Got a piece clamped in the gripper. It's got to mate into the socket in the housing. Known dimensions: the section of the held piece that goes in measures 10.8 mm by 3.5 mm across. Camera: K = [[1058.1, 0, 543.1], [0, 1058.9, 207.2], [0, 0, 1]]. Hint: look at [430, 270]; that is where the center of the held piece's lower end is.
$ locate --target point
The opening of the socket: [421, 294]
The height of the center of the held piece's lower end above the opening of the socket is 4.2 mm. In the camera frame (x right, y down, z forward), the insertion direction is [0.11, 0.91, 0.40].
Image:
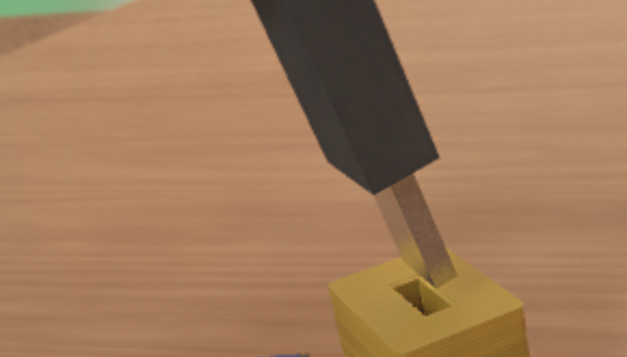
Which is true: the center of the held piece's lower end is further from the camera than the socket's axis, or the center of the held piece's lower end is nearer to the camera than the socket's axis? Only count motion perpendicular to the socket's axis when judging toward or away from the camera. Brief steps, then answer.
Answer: Tip at [430, 270], socket at [421, 294]
Gap along the axis ≈ 4.2 mm
Pushed straight in, it lands at [435, 296]
Its miss has a component of 5.4 px nearer to the camera
Scale that way ≈ 3.29 px/mm
Offset = 5.4 / 3.29 = 1.6 mm
=> Nearer
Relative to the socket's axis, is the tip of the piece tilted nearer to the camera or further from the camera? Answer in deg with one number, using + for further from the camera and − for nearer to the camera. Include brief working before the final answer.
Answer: If it were straight, the piece would be seen about 64° from end-on
It's seen about 61° from end-on
Its tail end leans 64 - 61 = 3° nearer to the camera, so its tip points further from the camera
=> 3
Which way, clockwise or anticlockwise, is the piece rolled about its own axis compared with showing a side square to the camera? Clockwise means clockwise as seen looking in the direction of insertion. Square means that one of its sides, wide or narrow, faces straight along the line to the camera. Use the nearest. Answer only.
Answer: Anticlockwise
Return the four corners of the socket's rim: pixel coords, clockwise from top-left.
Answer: [392, 284], [417, 275], [452, 303], [426, 313]
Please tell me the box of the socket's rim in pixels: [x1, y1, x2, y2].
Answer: [392, 275, 452, 313]
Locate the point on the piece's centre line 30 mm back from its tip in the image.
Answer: [344, 77]
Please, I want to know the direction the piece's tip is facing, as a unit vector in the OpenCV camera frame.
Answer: [0.31, 0.83, 0.47]
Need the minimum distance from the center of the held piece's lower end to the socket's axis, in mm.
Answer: 2.4 mm
